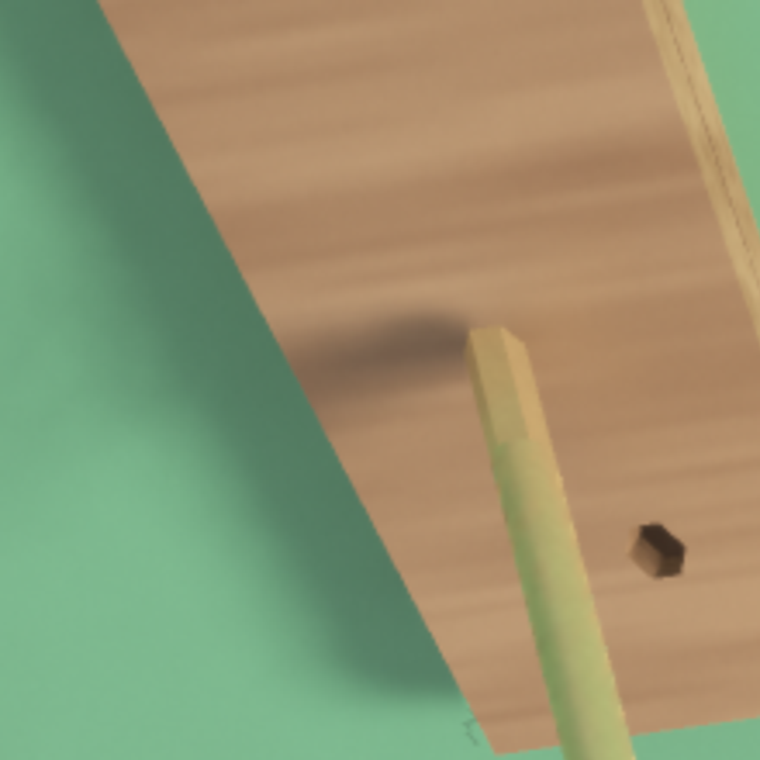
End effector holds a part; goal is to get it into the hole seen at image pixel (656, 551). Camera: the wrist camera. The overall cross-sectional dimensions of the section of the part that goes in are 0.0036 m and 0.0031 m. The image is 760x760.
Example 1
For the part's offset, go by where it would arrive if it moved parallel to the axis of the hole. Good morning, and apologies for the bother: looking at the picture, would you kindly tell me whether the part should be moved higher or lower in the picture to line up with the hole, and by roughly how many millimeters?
Lower, by 13 mm

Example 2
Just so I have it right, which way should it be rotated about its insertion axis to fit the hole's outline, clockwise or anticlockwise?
Anticlockwise

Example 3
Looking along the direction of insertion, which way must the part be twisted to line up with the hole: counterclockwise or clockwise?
counterclockwise

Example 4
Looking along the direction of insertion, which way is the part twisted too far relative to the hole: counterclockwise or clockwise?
clockwise

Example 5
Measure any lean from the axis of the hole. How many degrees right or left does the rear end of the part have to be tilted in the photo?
16° left.

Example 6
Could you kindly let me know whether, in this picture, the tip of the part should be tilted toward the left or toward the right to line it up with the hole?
The tip should be tilted toward the right.

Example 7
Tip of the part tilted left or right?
Left

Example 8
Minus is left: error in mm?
-5 mm

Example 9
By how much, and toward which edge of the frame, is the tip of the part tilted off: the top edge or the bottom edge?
24° toward the top edge

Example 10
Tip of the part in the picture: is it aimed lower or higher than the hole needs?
higher
